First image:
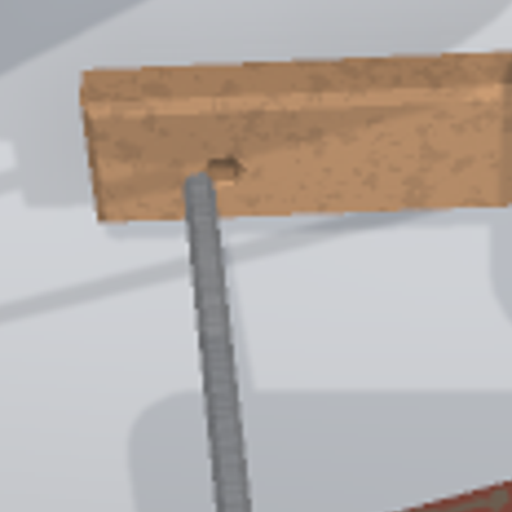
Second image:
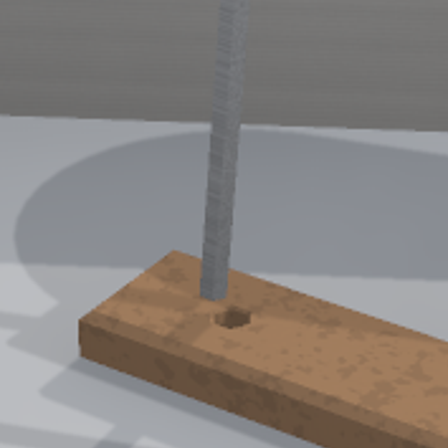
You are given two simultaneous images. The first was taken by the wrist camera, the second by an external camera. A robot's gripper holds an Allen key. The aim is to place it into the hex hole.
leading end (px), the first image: (198, 181)
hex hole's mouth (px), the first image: (223, 172)
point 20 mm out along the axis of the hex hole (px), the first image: (227, 339)
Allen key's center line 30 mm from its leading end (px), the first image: (226, 442)
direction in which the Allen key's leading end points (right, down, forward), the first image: [-0.08, -0.87, 0.49]
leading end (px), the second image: (213, 293)
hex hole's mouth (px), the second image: (230, 317)
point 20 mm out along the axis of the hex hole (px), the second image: (232, 131)
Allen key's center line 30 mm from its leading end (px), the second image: (234, 12)
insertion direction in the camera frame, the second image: [-0.02, 0.85, 0.52]
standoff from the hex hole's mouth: 2 mm
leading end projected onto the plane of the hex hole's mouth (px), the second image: (213, 307)
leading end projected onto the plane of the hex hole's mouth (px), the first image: (198, 169)

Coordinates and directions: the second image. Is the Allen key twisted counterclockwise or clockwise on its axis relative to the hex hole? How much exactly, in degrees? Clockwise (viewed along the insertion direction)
Hard to tell from this view: probably between 6° clockwise and 31° counterclockwise. A closer look or another angle would help.

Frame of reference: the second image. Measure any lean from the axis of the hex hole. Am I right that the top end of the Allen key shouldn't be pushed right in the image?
Yes

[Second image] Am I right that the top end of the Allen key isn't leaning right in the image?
No

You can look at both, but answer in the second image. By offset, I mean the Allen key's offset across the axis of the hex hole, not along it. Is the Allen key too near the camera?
No

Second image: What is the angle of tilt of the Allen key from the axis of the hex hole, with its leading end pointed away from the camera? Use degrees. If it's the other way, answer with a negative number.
2

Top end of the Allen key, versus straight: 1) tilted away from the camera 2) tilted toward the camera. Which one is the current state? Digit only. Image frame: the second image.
2

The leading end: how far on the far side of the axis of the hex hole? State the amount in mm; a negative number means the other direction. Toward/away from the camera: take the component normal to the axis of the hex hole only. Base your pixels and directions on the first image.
0
